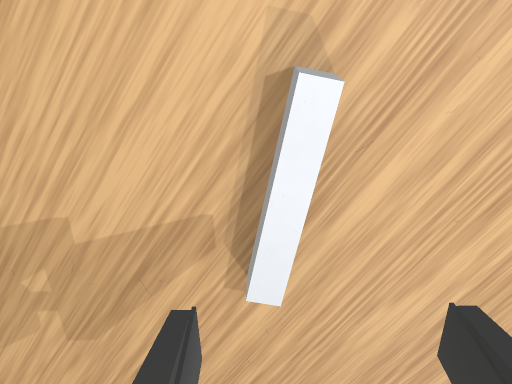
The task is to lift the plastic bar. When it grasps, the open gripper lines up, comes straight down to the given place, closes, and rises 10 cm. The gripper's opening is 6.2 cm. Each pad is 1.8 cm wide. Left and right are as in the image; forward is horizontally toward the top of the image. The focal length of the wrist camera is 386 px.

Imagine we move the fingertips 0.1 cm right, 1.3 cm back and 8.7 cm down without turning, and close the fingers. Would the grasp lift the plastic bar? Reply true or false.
false

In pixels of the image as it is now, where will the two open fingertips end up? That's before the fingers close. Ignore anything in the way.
(228, 217) and (359, 214)

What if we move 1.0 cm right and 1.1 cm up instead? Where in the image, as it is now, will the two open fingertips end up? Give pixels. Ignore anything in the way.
(235, 368) and (506, 365)
